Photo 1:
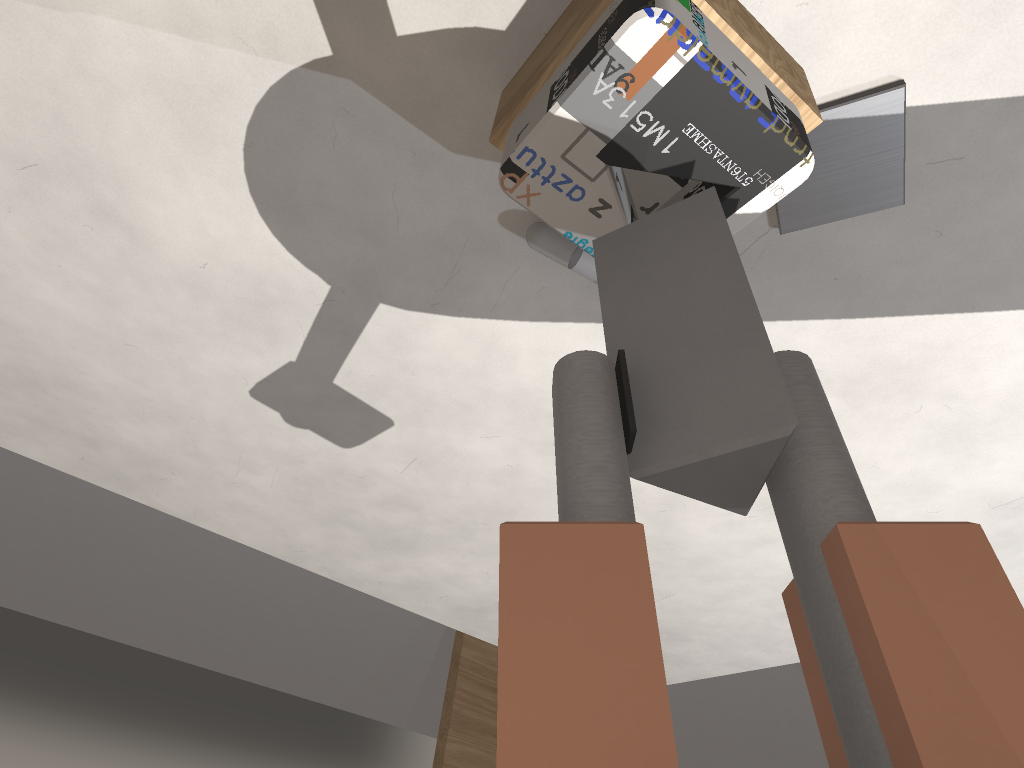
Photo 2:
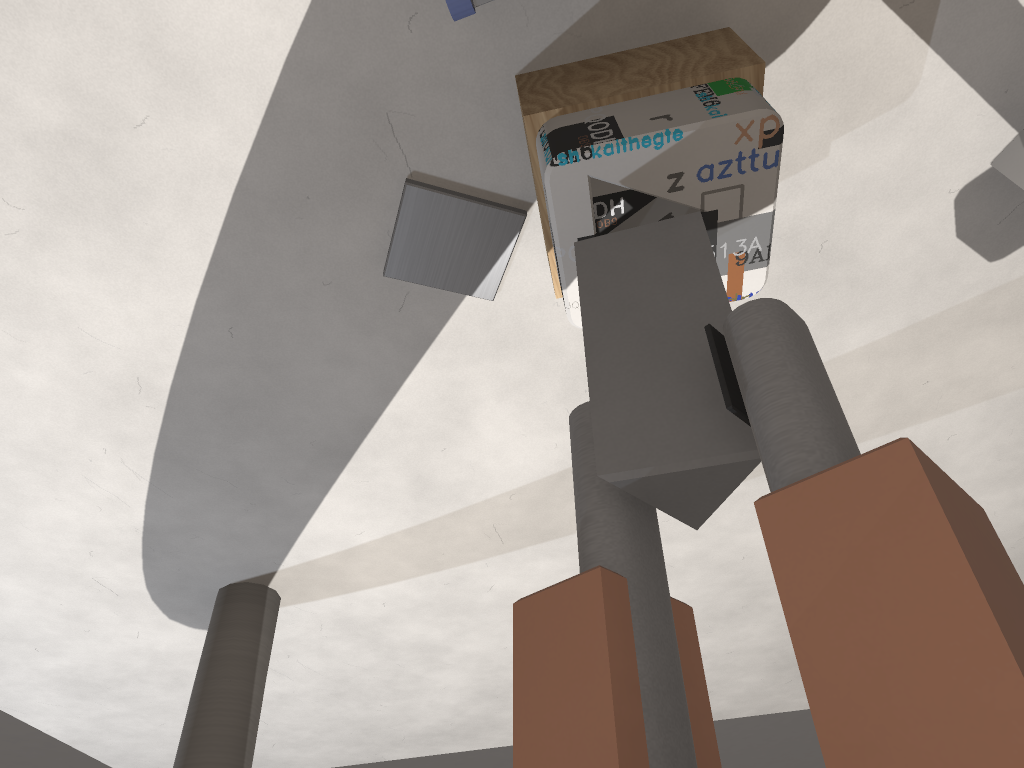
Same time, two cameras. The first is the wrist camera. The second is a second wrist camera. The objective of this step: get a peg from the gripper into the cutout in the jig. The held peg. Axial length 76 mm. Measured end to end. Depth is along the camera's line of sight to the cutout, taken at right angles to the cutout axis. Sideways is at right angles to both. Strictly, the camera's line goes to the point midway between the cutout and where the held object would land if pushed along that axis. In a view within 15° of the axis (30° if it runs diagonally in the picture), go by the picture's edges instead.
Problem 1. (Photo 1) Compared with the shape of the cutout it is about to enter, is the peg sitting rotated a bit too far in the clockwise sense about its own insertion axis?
No
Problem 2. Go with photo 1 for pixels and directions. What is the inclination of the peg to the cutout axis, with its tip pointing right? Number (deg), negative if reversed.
-7
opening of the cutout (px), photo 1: (660, 209)
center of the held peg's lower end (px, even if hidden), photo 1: (663, 237)
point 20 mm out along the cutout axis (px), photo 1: (662, 254)
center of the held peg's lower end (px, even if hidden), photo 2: (640, 252)
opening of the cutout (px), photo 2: (631, 226)
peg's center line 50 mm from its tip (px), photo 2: (669, 391)
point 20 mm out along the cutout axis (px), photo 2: (646, 265)
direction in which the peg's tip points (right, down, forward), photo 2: [0.00, -0.76, 0.65]
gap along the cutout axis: 13.1 mm
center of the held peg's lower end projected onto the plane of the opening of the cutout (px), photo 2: (631, 227)
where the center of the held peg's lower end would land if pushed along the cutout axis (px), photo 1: (661, 209)
